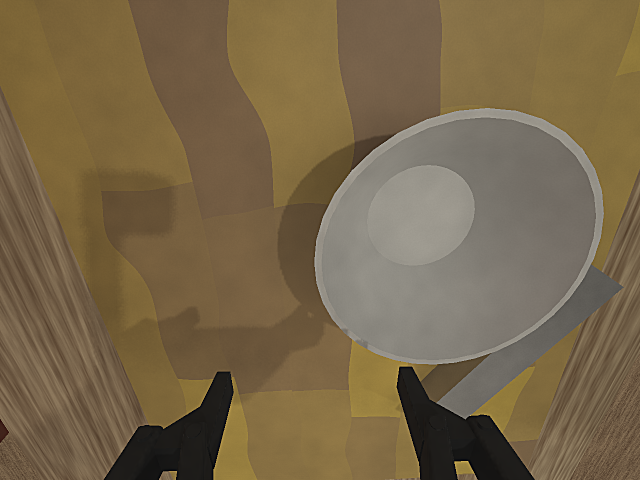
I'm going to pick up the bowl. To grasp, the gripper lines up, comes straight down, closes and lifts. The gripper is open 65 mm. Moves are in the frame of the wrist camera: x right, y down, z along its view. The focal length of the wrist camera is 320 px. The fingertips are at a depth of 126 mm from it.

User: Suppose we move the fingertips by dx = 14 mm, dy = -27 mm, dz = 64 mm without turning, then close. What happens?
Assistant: It swings in the fingers, since they grip too far from its center of mass.

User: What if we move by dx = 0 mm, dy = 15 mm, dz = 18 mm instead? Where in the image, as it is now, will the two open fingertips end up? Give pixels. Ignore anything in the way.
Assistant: [243, 397] and [387, 393]

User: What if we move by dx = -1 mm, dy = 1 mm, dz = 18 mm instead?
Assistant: [240, 366] and [385, 362]
